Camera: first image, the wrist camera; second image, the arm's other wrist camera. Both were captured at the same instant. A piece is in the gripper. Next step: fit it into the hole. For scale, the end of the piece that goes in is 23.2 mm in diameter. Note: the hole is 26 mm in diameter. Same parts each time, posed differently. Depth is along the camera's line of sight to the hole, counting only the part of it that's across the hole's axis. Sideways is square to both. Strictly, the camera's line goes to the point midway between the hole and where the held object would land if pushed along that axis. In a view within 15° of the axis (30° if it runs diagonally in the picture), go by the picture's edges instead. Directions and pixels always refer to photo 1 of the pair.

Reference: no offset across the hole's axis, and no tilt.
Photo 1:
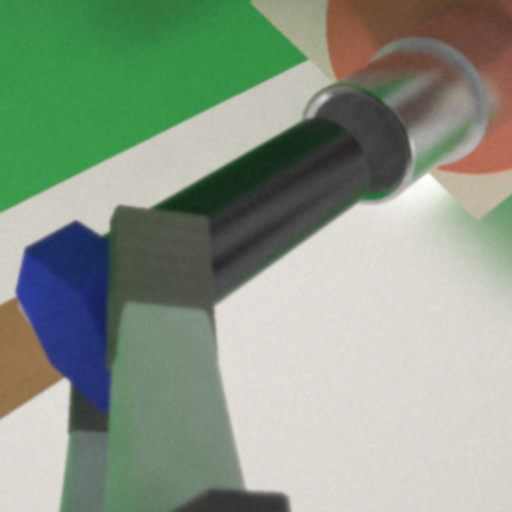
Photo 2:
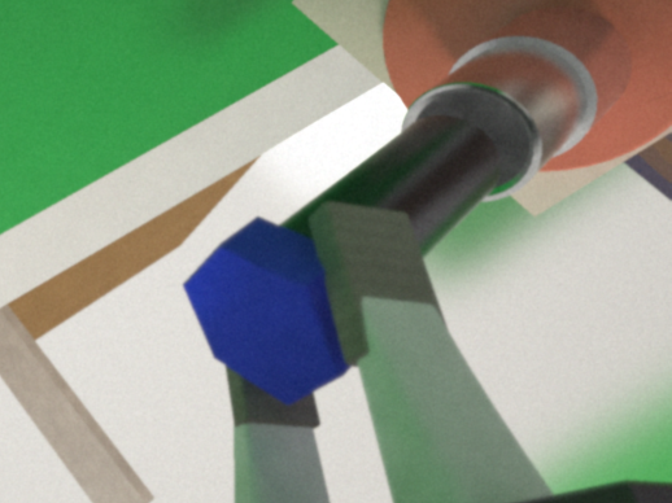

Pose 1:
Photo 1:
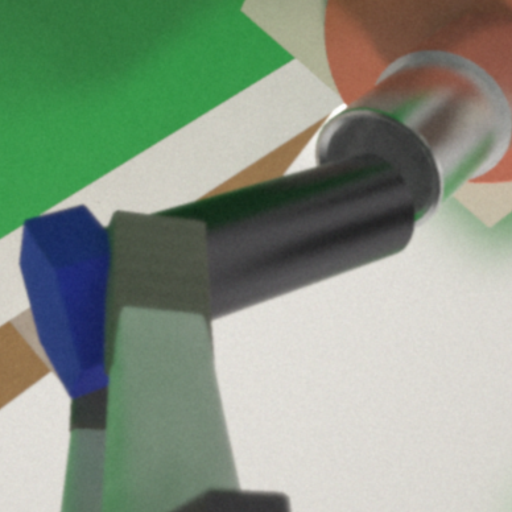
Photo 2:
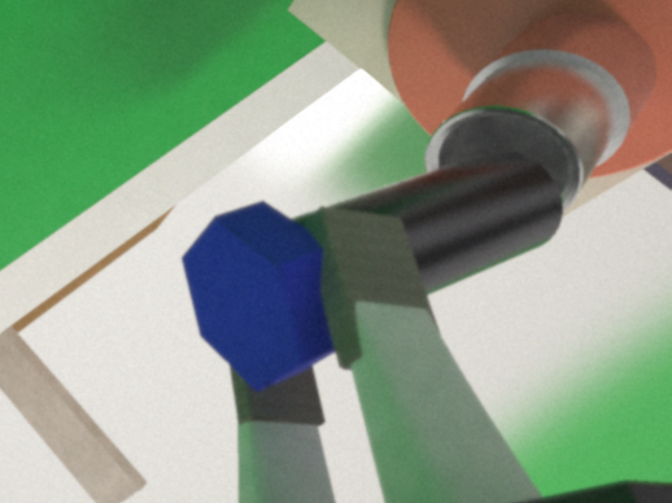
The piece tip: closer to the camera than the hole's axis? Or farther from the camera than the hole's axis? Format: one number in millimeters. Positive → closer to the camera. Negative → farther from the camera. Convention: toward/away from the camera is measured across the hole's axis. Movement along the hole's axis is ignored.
+1
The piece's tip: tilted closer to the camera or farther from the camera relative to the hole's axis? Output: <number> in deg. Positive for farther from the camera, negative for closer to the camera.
-5
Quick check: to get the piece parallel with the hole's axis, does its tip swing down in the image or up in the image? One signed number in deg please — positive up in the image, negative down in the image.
+19
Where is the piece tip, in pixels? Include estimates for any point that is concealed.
(373, 205)

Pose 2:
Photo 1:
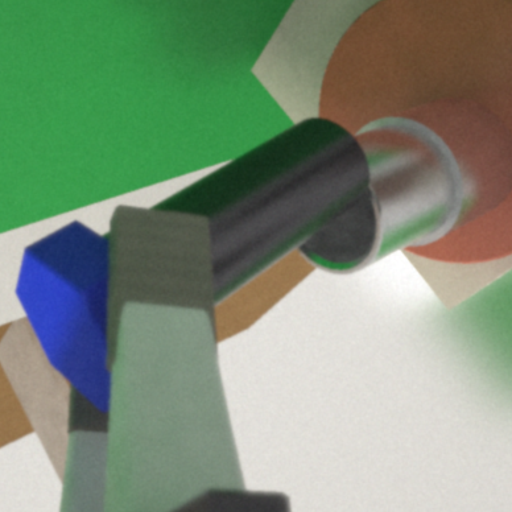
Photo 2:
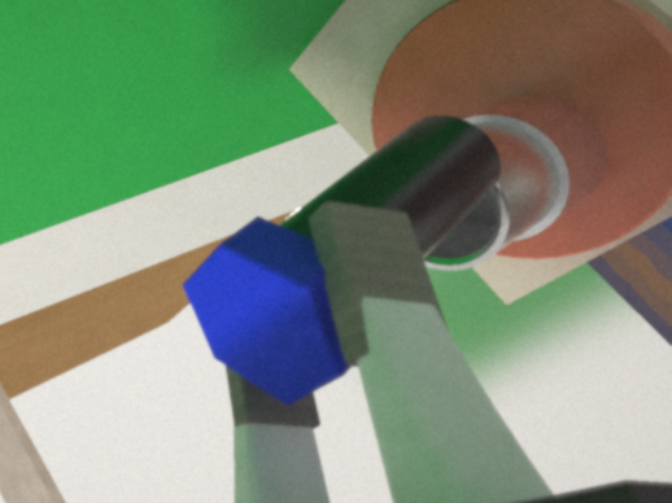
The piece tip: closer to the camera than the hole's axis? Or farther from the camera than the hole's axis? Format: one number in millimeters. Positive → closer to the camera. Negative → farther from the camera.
+8
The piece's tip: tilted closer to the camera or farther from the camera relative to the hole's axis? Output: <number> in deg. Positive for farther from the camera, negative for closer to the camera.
-3
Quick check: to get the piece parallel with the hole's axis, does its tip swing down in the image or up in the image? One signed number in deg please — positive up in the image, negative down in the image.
-9
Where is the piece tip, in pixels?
(325, 164)

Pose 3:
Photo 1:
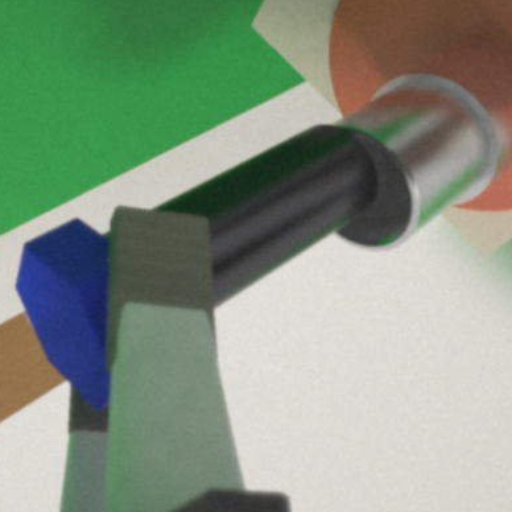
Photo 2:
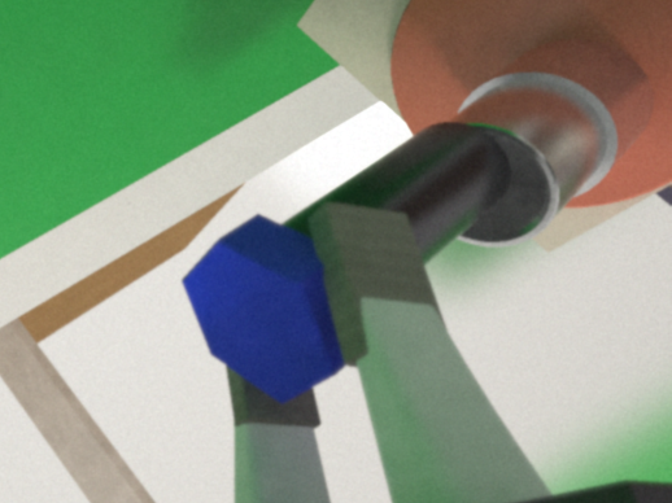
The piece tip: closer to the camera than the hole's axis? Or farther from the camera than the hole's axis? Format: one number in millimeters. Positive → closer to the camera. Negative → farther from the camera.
-1
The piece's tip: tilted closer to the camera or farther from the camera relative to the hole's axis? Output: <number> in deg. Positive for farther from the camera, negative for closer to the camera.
-1
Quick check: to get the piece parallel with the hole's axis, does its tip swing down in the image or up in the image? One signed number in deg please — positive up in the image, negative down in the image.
+2
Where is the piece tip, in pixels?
(333, 171)
